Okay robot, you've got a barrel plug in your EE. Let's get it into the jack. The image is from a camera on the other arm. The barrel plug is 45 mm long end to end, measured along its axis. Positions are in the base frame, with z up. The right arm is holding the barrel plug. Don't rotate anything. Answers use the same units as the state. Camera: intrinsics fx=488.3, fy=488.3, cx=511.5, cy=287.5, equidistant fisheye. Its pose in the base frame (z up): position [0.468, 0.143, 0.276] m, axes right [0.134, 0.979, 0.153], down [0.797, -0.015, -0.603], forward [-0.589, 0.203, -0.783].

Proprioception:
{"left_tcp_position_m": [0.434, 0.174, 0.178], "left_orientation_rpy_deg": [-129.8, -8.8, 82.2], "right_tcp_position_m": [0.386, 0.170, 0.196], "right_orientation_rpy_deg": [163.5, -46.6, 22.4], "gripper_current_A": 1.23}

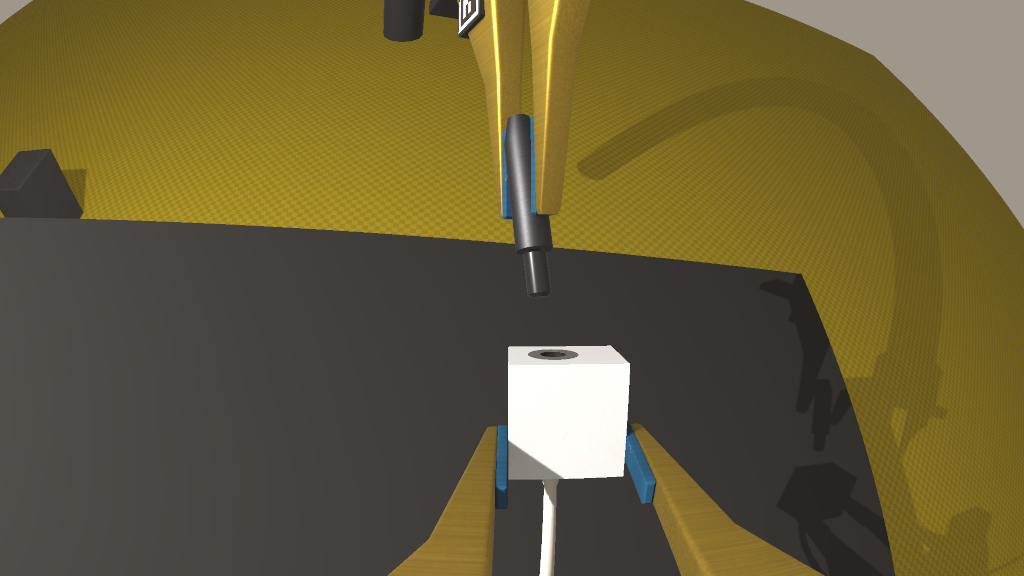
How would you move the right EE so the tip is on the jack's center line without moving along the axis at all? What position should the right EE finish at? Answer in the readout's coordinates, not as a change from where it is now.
[0.391, 0.171, 0.201]
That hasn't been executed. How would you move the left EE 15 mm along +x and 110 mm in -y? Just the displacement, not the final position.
[0.015, -0.110, 0.000]
